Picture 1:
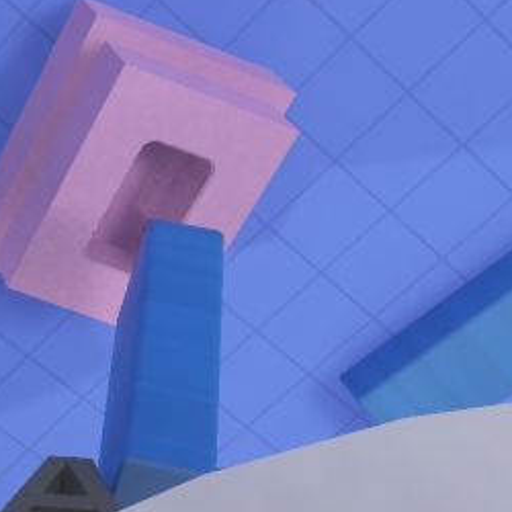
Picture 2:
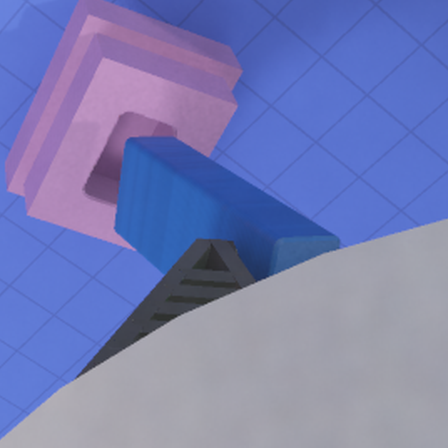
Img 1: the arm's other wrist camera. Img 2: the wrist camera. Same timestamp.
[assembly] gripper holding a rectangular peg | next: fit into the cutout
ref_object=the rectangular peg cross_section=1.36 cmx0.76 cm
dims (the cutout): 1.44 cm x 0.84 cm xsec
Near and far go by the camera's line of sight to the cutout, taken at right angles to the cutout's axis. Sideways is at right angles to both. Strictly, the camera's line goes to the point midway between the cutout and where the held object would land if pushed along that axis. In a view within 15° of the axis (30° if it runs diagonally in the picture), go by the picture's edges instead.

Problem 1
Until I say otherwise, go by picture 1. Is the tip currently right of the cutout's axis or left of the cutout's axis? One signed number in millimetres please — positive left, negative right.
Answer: +0.2
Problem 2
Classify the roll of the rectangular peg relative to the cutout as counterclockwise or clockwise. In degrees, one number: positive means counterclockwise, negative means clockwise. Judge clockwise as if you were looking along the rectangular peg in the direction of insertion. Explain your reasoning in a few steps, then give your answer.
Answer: Across its tip, its midline runs from (131, 271) to (206, 286)
Matched to the cutout, that would run from (135, 263) to (202, 293)
So it's rolled about 16° counterclockwise
=> +16
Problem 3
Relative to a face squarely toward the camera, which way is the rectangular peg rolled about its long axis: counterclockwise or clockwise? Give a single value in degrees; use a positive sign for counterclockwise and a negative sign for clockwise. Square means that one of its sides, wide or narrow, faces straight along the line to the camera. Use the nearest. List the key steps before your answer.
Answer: Across its tip, its midline runs from (131, 271) to (206, 286)
Square to the camera, that would run from (130, 277) to (207, 279)
So it's rolled about 12° clockwise
=> -12
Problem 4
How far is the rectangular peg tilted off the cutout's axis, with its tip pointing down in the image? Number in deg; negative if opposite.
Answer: -10
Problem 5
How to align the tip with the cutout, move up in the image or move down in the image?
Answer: up
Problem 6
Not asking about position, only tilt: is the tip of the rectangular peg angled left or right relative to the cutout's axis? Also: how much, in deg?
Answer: 15 degrees right
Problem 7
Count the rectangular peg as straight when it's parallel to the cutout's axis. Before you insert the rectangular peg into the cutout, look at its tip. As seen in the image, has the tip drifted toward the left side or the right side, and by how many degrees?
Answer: The right side, 15 degrees
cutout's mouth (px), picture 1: (147, 212)
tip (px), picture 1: (168, 278)
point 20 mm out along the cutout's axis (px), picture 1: (199, 289)
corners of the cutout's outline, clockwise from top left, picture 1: (147, 138), (217, 165), (148, 281), (81, 257)
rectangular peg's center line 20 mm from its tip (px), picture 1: (158, 397)
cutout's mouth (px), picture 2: (128, 162)
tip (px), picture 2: (144, 184)
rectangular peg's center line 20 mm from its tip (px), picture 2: (215, 237)
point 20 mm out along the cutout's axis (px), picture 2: (149, 234)
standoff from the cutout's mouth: 11.6 mm
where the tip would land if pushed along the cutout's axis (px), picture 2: (132, 145)
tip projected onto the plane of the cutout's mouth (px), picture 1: (141, 235)
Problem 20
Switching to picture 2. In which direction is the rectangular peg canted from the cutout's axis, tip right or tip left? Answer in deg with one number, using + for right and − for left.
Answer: -18
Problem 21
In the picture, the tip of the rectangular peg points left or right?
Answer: left
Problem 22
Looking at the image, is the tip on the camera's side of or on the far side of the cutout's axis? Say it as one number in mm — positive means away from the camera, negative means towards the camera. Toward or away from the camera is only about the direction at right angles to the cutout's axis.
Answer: -2.4
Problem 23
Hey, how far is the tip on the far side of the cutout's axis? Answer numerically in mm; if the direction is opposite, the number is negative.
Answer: -2.4
